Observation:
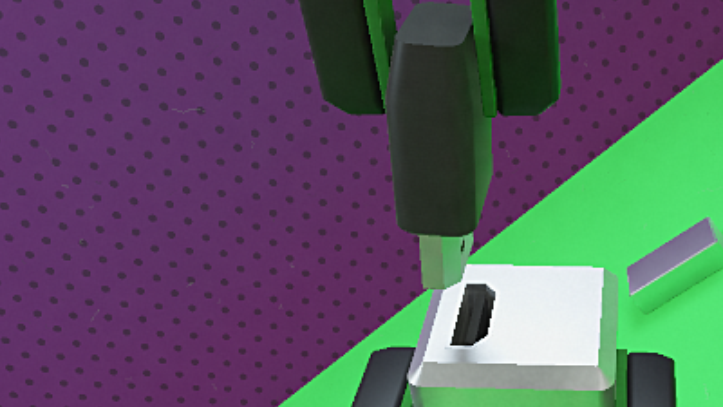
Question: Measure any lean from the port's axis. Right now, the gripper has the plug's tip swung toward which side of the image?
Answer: Left

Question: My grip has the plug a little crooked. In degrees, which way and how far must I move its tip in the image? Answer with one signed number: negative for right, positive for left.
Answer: -4°

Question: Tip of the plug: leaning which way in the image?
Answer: Left

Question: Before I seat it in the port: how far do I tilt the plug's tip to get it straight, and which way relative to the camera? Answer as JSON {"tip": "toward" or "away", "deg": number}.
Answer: {"tip": "away", "deg": 2}

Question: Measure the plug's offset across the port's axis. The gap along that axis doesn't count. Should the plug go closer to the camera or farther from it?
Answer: Farther

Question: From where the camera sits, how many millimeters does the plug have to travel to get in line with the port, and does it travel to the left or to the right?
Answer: 2.4 mm, to the right

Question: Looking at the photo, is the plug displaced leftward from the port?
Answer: Yes

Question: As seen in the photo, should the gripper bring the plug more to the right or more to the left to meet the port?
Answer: It should bring it more to the right.
